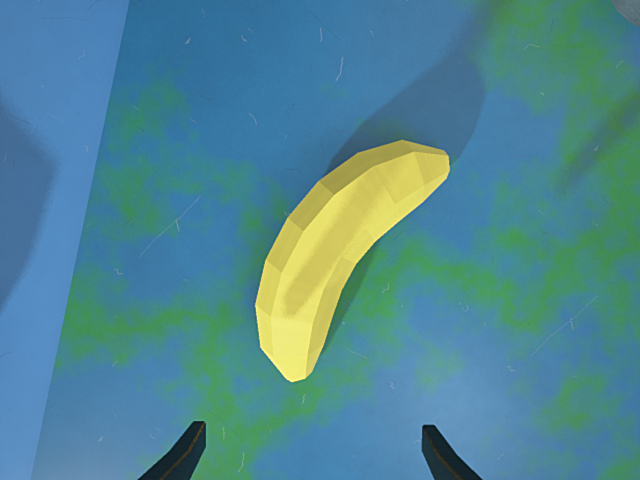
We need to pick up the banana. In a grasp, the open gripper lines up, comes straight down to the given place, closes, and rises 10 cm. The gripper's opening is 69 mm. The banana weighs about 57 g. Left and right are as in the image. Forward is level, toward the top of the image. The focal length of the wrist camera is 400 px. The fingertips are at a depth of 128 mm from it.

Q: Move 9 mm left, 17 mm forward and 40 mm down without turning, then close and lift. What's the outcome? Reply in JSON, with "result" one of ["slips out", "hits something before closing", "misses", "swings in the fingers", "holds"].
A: {"result": "holds"}
